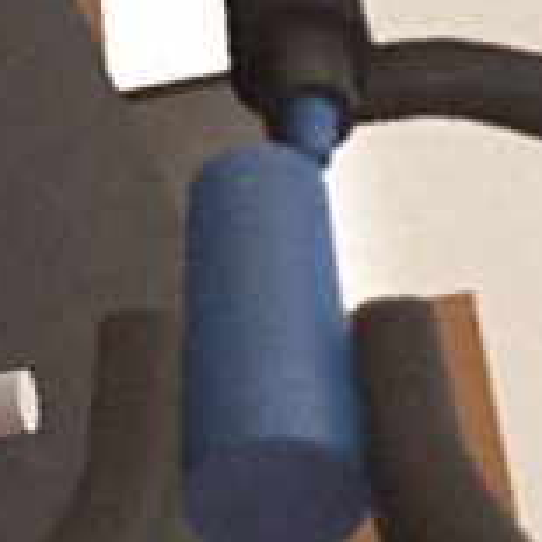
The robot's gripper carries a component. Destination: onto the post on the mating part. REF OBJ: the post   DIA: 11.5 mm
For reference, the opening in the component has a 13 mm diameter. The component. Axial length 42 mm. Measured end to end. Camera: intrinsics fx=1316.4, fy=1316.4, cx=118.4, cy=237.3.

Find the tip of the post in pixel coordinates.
[317, 161]
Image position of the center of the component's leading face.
[257, 202]
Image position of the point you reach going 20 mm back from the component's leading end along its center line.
[265, 326]
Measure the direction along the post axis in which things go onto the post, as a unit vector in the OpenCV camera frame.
[0.02, -0.61, 0.79]
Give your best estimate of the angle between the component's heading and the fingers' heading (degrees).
0 deg
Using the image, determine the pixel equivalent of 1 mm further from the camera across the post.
7.8
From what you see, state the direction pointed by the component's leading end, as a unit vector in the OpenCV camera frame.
[0.05, -0.61, 0.79]
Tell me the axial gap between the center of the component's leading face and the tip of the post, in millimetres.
2.5 mm
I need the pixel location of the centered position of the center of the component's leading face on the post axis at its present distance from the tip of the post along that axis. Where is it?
[319, 175]
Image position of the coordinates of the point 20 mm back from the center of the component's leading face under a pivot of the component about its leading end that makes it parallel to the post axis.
[270, 326]
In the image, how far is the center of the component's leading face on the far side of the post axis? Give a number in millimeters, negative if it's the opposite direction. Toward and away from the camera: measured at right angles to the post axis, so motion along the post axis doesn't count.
+2.4
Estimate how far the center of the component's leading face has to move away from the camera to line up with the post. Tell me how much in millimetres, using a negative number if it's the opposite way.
-2.4
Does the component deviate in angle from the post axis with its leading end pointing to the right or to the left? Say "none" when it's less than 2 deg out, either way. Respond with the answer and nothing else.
none
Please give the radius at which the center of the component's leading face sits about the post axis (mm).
7.2 mm
